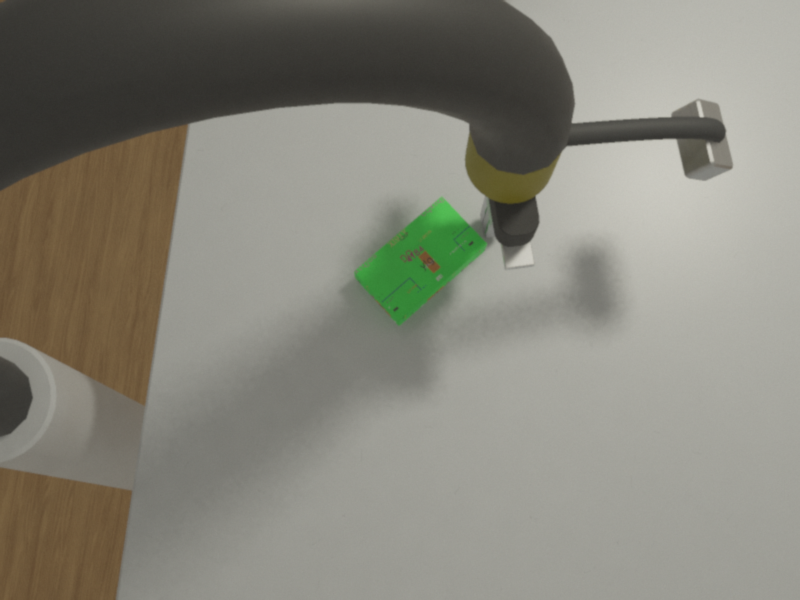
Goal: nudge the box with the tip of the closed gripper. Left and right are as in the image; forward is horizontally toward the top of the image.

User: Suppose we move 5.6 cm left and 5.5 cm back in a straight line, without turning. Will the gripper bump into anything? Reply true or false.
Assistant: true
